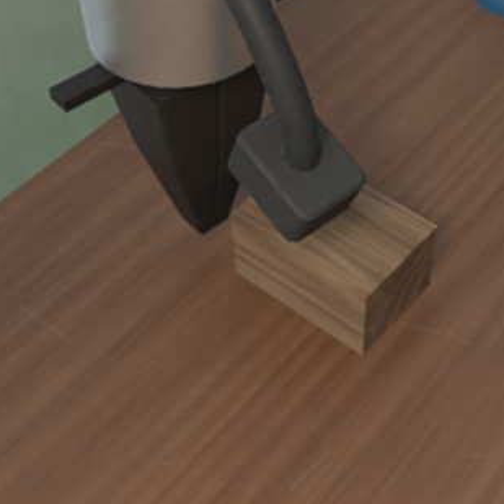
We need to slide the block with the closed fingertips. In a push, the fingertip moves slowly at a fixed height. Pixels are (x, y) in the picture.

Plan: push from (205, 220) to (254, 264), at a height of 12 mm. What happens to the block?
It slides, and turns counterclockwise by about 15° (seen from above).
